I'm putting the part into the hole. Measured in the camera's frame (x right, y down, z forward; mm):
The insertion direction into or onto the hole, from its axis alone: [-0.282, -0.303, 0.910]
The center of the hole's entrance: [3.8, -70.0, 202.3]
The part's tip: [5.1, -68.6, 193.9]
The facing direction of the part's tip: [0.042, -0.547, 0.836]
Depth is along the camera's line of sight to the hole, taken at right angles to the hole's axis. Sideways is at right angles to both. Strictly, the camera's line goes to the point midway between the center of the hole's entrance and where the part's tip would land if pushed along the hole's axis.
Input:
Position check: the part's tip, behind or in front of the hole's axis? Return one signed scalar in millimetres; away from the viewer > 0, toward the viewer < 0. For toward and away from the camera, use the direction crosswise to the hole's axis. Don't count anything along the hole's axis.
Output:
-1.1

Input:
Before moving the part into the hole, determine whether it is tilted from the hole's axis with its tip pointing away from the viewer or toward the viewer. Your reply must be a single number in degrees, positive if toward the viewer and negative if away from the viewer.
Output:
-20

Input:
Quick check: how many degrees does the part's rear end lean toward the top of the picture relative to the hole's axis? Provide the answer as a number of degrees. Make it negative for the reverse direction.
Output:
-14

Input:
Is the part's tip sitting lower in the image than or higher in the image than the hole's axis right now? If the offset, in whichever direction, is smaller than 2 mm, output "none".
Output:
none
